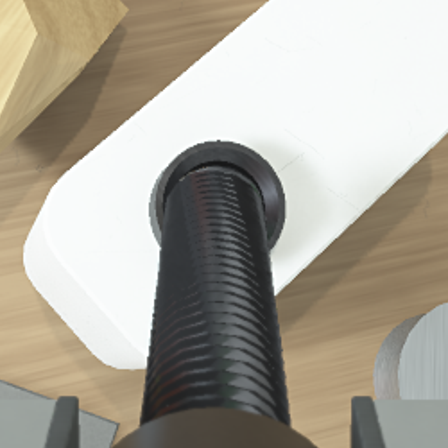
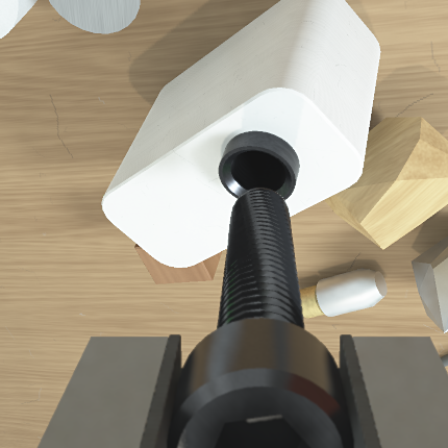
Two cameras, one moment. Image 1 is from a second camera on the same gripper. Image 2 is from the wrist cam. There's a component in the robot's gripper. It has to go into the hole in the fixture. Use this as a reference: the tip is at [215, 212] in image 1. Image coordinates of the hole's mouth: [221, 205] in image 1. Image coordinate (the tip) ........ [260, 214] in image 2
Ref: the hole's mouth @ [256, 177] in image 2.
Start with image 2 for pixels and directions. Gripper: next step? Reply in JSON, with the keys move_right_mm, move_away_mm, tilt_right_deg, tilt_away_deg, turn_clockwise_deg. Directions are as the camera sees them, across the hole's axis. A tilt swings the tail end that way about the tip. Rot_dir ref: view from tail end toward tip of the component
{"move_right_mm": -4.1, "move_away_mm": 4.8, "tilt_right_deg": -5, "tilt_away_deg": 29, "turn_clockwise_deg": 0}
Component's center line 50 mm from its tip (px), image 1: [215, 349]
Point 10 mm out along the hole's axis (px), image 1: [233, 197]
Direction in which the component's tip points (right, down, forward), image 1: [0.00, -0.26, 0.97]
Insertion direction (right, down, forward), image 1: [-0.20, 0.20, 0.96]
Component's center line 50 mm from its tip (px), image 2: [260, 290]
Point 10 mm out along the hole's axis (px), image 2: [249, 200]
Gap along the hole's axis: 18.7 mm
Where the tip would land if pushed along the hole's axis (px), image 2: [273, 169]
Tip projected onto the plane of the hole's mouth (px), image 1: [192, 226]
